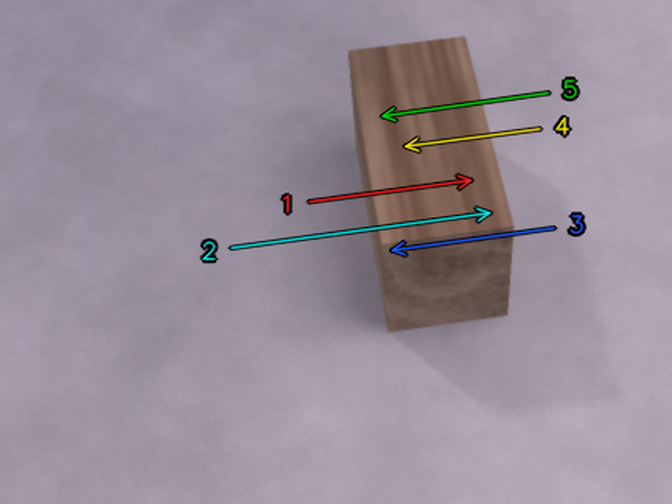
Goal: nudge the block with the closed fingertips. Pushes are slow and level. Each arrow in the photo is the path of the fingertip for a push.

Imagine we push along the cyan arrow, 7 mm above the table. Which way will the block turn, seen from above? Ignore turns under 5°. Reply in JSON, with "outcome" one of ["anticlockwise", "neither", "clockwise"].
{"outcome": "anticlockwise"}
